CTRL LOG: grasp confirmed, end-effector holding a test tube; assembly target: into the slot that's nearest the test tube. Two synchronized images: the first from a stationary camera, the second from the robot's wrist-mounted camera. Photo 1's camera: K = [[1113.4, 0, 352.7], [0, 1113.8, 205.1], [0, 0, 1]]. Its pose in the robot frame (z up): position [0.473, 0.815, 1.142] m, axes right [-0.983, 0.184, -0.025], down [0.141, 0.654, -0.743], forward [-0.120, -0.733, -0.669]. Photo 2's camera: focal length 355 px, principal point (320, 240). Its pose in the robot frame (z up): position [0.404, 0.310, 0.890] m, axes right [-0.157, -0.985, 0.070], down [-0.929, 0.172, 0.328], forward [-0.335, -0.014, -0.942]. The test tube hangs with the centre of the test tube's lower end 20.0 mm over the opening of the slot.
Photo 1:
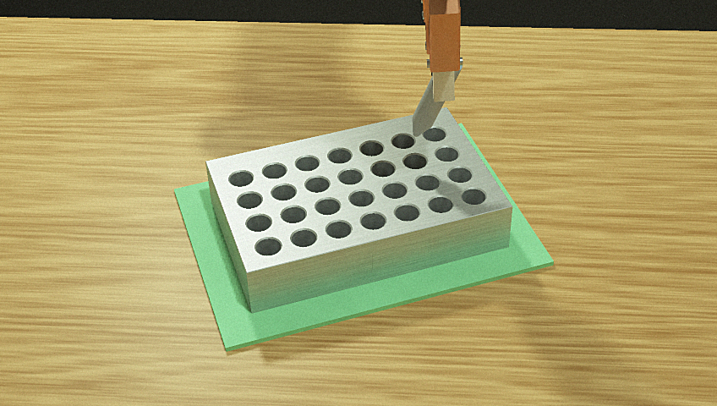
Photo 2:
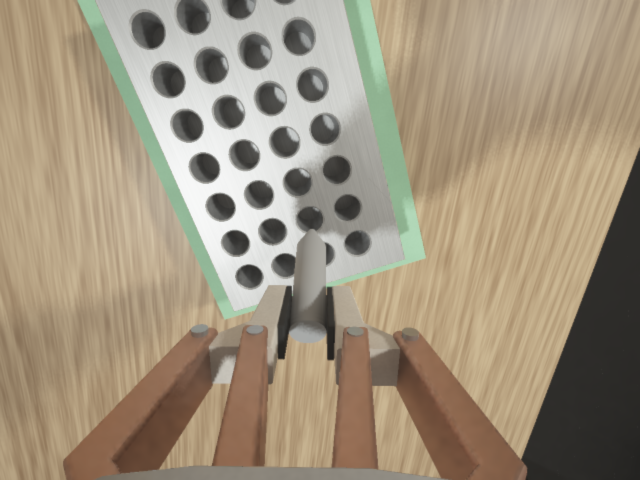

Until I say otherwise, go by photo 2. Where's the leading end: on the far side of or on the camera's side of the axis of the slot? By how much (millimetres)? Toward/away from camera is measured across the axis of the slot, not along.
0.2 mm to the camera's side
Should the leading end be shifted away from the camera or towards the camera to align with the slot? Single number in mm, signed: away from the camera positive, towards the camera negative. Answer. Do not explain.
0.2
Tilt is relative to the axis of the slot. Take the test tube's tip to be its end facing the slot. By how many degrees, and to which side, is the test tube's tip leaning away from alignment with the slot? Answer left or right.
7 degrees, right
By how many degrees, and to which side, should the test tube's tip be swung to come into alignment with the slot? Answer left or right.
7 degrees, left
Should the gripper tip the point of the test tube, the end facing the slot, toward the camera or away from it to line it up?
Away from it
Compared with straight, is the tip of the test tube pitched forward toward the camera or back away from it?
The tip is pitched forward toward the camera.
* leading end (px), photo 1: (415, 135)
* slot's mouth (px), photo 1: (415, 161)
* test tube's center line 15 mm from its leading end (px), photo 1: (424, 116)
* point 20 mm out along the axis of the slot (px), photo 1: (415, 135)
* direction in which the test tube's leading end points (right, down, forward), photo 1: [-0.32, 0.66, 0.68]
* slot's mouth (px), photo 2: (310, 220)
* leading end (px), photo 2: (311, 231)
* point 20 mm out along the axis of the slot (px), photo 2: (311, 231)
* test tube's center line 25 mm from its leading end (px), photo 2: (310, 268)
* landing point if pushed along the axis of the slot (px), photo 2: (310, 219)
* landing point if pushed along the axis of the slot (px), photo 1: (415, 161)
